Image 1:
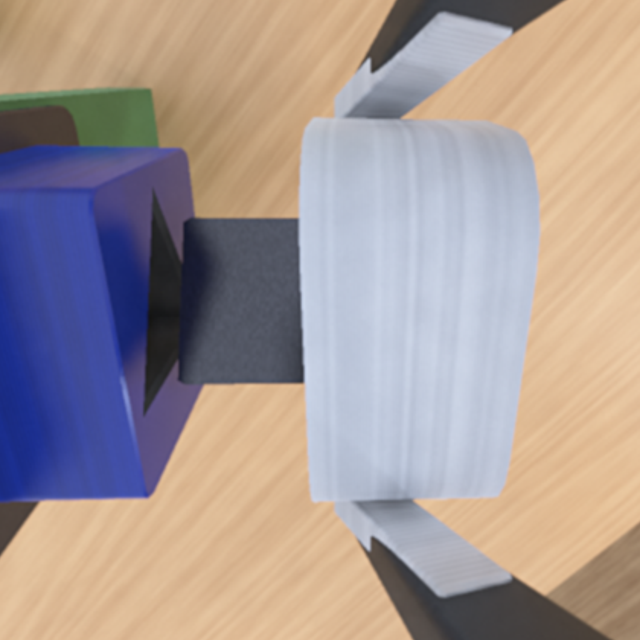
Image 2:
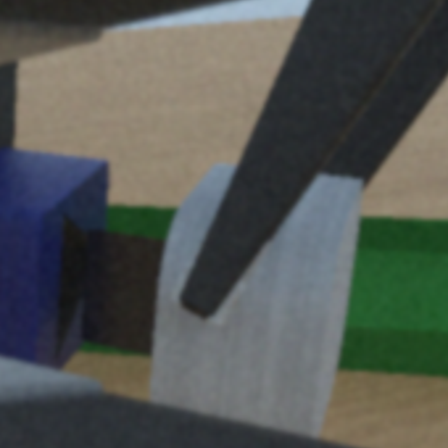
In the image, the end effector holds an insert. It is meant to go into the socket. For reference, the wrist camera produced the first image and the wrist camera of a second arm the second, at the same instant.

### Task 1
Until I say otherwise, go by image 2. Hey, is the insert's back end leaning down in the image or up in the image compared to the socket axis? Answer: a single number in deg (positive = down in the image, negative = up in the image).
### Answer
0
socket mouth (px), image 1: [170, 307]
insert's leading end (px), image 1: [193, 305]
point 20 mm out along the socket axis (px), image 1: [291, 306]
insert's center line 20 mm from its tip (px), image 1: [315, 304]
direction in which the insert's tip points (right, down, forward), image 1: [-1.00, 0.00, -0.06]
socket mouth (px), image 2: [74, 275]
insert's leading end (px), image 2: [94, 274]
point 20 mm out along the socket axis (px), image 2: [167, 291]
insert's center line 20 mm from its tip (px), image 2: [189, 290]
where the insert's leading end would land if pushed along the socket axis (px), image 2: [75, 270]
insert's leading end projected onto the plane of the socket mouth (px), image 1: [168, 305]

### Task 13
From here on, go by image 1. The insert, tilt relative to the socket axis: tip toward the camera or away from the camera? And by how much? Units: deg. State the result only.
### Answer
0°

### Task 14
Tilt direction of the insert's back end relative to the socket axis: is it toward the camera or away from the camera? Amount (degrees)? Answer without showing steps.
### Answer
0°
